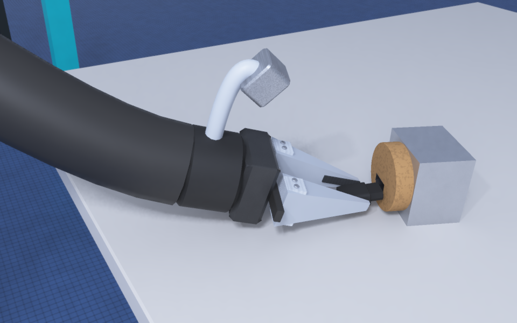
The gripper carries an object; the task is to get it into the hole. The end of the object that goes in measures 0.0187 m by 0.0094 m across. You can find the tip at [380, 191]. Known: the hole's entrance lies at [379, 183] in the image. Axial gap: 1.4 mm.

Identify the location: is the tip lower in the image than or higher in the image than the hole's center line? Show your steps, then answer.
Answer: Tip at [380, 191], hole at [379, 183]
Gap along the axis ≈ 1.4 mm
Pushed straight in, it lands at [382, 191]
Its miss has a component of 7.6 px down in the image
Scale that way ≈ 1.12 px/mm
Offset = 7.6 / 1.12 = 6.8 mm
Answer: Lower

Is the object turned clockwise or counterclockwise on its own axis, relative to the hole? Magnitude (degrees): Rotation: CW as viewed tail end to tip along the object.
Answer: Counterclockwise, 6 degrees

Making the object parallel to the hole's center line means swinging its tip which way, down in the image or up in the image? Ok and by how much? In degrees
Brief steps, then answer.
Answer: Tip at [380, 191]
20 mm back along its center line: [358, 194]
If it were straight, that would be at [358, 192]
The difference has a component of 1.9 px down in the image
At about 1.13 px/mm, that's 1.9 / 1.13 = 1.7 mm
Its tail end leans asin(1.7 / 20) = 5° that way, so its tip points up in the image
Answer: Down, 5 degrees

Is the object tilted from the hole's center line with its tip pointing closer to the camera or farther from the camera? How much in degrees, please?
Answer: Closer, 9 degrees

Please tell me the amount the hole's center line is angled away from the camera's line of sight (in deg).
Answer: 70 degrees

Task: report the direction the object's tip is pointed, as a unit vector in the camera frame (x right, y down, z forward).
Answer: [0.99, -0.15, -0.02]

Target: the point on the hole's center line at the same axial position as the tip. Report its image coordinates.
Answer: [377, 184]

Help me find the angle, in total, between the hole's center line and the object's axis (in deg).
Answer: 10 degrees
